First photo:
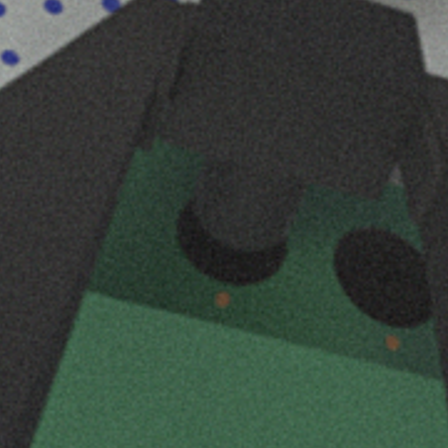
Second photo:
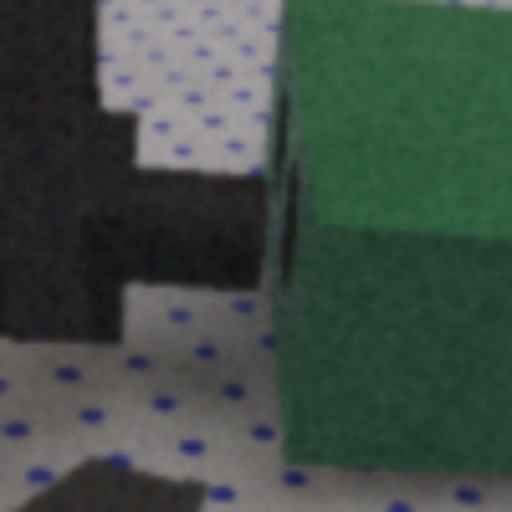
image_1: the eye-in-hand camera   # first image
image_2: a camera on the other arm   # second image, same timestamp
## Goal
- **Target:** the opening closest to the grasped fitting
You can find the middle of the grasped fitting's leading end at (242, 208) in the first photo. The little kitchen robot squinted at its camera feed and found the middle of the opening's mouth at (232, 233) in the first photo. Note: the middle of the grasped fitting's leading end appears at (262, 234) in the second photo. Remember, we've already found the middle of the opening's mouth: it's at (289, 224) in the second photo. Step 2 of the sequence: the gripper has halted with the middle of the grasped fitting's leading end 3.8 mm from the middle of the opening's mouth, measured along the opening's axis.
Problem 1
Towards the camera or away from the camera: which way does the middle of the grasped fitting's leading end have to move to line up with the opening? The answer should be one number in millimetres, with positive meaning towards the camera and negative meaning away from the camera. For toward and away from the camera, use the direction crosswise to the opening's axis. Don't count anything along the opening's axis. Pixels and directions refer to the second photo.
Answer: +1.3
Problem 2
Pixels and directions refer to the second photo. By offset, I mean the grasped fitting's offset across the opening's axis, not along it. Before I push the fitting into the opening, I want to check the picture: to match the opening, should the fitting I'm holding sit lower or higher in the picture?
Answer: higher
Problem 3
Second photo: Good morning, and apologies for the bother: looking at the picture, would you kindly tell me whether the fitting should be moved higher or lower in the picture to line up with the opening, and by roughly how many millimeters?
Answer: Higher, by 1.8 mm
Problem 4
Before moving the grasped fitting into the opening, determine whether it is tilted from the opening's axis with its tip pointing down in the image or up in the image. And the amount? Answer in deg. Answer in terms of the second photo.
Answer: Down, 0.2°
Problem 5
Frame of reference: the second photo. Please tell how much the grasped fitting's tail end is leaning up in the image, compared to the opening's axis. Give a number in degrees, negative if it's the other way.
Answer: +0.2
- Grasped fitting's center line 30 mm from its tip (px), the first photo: (295, 70)
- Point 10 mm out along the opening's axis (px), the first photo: (248, 191)
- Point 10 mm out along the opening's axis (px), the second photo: (222, 219)
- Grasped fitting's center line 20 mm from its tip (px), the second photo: (126, 224)
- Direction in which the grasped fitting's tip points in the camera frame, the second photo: [0.98, 0.08, 0.17]
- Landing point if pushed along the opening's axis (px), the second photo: (288, 236)
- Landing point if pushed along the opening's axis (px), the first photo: (236, 223)
